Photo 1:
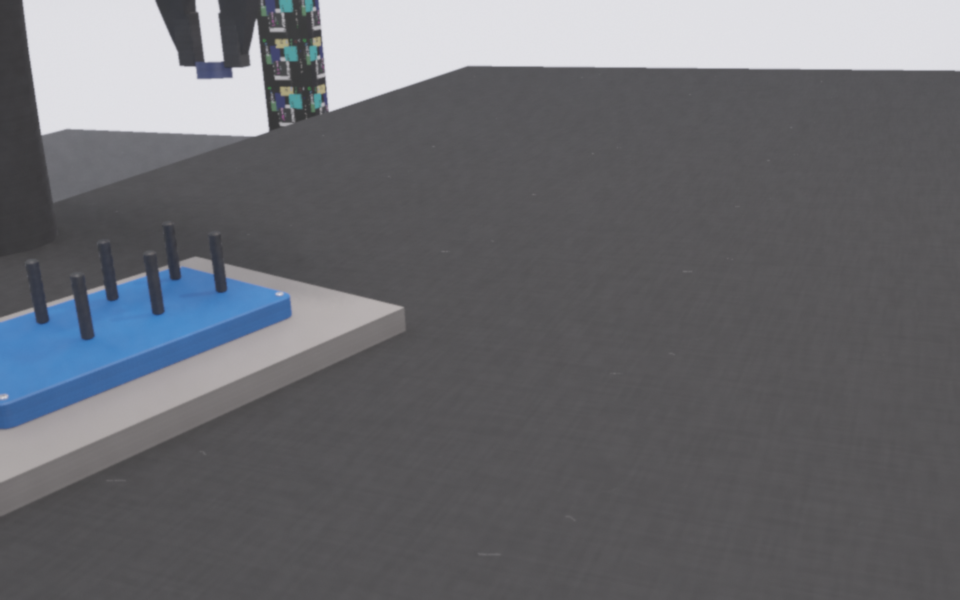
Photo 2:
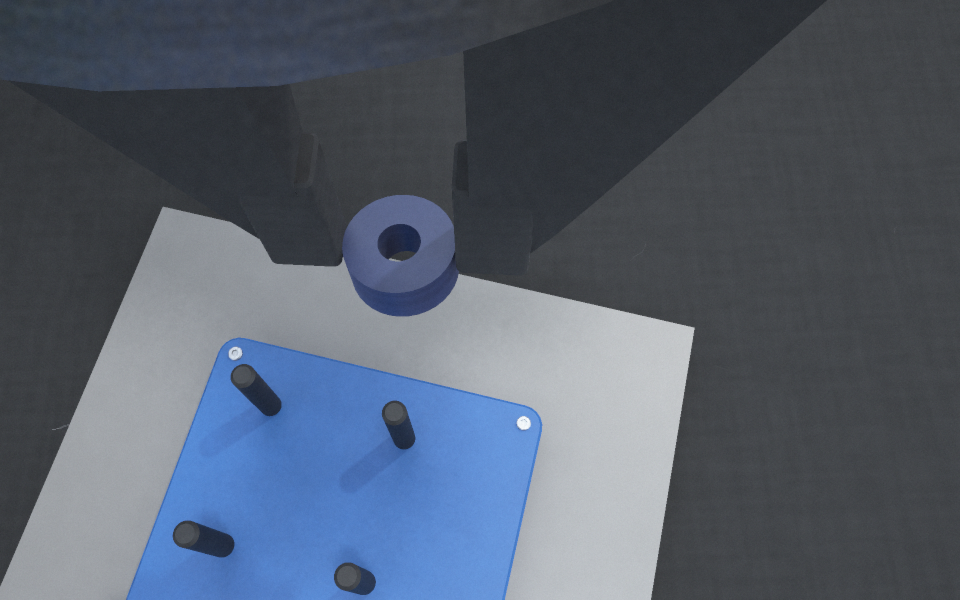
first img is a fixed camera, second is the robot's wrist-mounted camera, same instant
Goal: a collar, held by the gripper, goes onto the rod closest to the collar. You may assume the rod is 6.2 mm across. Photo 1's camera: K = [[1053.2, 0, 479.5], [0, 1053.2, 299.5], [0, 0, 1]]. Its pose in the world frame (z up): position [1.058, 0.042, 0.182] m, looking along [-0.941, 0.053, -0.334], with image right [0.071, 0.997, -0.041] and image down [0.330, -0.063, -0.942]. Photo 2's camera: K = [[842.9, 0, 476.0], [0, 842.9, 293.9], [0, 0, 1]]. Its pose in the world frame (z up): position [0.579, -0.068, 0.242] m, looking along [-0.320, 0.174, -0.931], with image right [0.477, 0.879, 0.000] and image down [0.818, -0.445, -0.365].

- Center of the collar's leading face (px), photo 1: (215, 78)
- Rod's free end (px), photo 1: (214, 232)
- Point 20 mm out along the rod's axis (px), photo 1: (209, 194)
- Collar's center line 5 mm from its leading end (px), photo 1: (214, 68)
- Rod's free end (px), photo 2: (394, 412)
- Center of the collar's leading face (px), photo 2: (405, 268)
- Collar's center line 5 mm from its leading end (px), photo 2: (401, 253)
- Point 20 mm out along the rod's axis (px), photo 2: (385, 391)
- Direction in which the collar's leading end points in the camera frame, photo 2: [0.04, 0.46, 0.89]
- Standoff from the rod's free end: 77.5 mm
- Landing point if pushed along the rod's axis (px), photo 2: (430, 392)
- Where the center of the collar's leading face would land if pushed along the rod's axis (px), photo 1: (233, 231)
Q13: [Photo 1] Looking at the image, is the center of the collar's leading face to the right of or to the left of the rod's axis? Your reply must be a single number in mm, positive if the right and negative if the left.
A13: 9.9
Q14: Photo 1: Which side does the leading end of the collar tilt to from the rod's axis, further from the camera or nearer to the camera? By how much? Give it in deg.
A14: Nearer, 6°
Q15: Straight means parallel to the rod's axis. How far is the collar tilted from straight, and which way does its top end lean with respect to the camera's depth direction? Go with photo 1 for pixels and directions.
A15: 6 degrees, top end away from the camera
